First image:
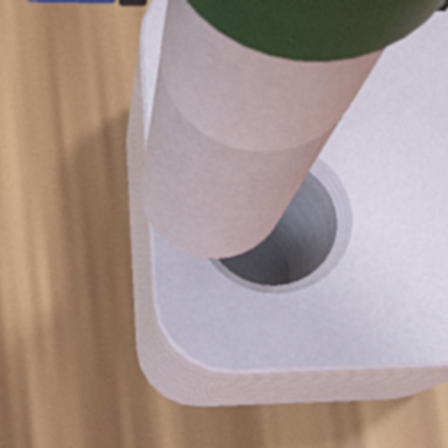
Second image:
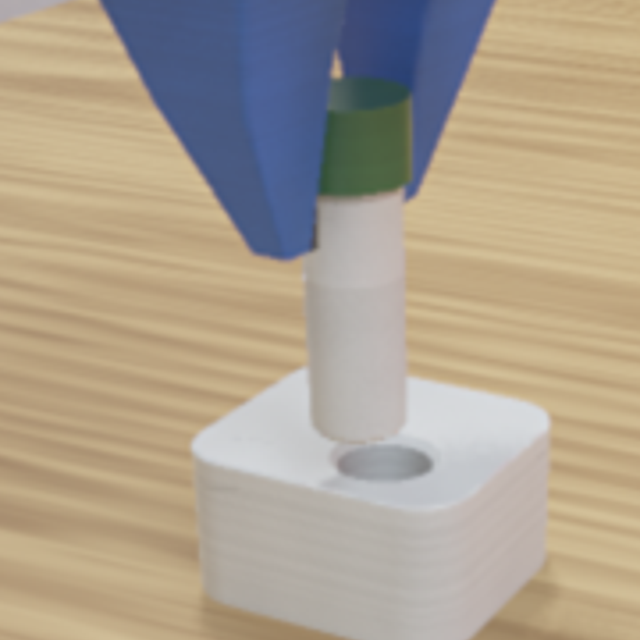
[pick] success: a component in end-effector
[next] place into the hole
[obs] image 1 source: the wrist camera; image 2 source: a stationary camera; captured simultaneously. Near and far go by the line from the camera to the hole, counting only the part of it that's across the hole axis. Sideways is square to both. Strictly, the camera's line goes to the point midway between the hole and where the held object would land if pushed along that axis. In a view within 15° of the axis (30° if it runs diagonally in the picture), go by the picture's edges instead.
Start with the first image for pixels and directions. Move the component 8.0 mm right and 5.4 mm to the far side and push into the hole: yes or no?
Yes. It's already straight, so go ahead.
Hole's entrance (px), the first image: (273, 217)
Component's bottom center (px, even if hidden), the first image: (211, 192)
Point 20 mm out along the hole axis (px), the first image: (320, 145)
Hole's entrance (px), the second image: (385, 457)
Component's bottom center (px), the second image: (359, 424)
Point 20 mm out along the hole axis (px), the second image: (383, 351)
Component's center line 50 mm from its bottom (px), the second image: (348, 133)
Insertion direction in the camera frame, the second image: [-0.02, 0.86, 0.51]
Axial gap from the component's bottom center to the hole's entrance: 10.2 mm
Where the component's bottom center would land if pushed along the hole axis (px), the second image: (360, 478)
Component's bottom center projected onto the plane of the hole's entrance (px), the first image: (198, 224)
